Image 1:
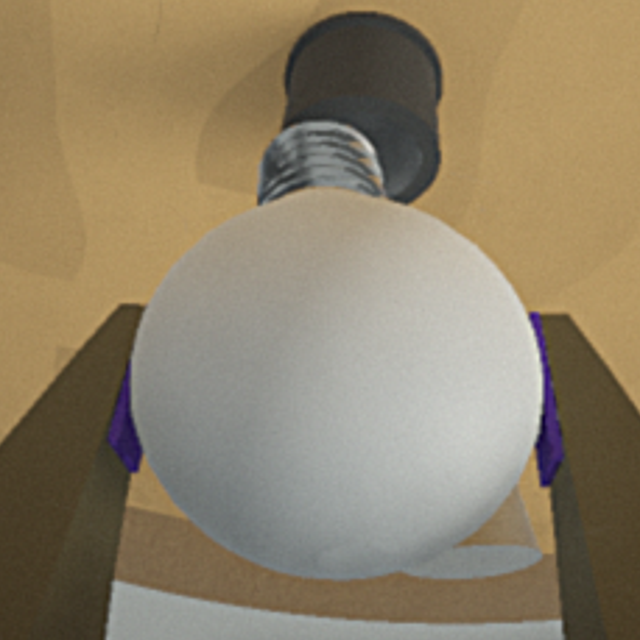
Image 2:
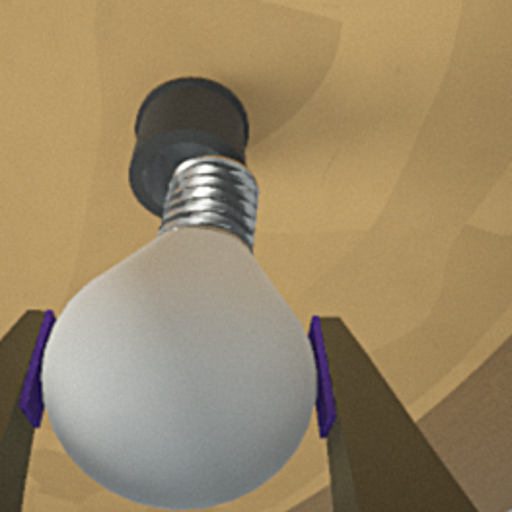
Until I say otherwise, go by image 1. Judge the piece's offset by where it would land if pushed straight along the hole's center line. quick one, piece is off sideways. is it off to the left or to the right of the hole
to the left
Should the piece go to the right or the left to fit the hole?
It should go to the right.
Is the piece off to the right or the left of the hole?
It's off to the left.
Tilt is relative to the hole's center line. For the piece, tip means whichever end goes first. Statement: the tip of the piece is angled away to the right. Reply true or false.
false
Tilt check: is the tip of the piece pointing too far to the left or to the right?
left
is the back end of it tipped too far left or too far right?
right
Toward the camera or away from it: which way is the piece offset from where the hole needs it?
Away
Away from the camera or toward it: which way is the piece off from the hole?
away
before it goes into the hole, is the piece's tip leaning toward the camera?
no
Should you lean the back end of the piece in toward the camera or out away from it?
away
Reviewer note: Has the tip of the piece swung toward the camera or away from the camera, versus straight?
The tip has swung 11° away from the camera.
